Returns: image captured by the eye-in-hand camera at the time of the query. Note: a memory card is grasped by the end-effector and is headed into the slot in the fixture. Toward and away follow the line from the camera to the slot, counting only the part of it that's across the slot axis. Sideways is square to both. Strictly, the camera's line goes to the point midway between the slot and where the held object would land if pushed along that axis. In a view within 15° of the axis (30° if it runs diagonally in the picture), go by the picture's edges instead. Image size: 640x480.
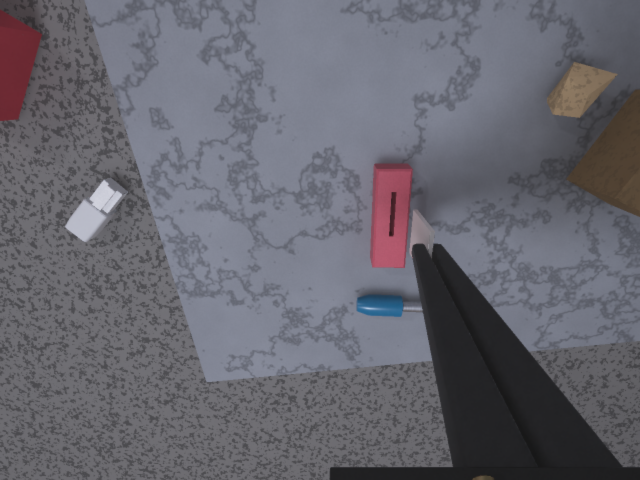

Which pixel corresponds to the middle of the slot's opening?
(392, 214)
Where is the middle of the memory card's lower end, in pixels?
(413, 231)
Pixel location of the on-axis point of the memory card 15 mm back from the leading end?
(420, 242)
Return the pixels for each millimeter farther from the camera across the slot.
1.8
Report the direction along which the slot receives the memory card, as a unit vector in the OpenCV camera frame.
[0.03, -0.37, 0.93]
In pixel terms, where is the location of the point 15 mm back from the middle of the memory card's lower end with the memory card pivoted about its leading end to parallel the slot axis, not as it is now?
(419, 242)
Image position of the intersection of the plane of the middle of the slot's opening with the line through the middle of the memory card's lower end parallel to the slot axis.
(412, 230)
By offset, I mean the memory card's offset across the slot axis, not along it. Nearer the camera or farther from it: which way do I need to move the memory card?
Nearer the camera.
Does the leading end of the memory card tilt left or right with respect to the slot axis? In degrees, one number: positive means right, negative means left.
-2
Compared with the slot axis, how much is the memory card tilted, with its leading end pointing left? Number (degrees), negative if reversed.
2
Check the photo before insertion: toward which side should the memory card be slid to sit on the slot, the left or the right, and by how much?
The left, 5 mm
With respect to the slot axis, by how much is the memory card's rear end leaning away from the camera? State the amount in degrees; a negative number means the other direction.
1
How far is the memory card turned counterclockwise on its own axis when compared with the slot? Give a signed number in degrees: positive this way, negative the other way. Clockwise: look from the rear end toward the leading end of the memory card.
-1
